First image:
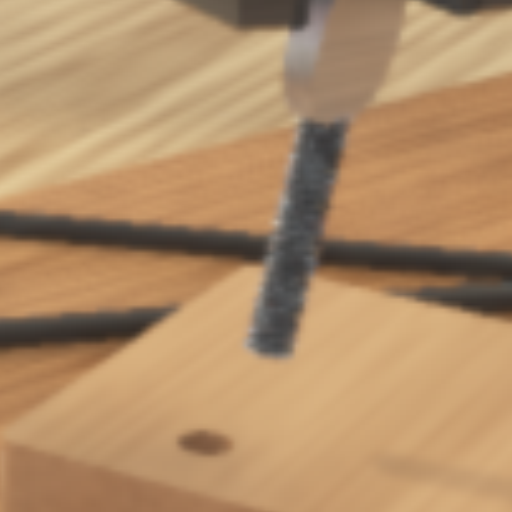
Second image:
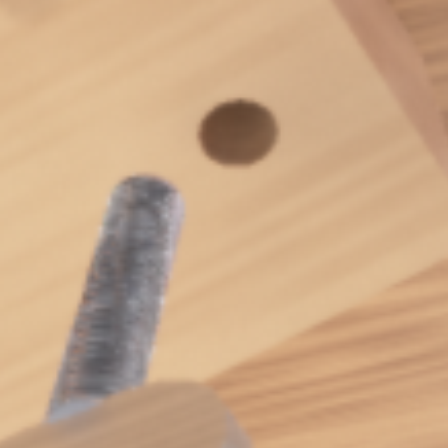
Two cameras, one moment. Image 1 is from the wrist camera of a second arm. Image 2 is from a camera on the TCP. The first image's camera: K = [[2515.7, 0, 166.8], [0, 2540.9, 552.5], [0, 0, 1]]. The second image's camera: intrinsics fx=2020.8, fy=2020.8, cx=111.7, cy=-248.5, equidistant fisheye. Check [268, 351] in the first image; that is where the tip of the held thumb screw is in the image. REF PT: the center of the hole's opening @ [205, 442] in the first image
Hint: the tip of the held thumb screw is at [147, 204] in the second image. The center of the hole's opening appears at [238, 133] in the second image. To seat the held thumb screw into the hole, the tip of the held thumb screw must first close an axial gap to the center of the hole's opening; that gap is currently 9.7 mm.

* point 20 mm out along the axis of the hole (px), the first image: [217, 274]
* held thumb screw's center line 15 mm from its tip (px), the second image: [117, 320]
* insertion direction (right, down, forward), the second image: [-0.02, -0.37, 0.93]
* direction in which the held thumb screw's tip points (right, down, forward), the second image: [0.16, -0.35, 0.92]
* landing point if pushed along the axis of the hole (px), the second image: [143, 136]
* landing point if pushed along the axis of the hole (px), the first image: [261, 431]
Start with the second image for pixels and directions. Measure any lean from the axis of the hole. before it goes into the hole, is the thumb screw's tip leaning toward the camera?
no
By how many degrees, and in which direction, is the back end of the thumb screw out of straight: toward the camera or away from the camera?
1.7°, toward the camera
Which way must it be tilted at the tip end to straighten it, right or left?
left
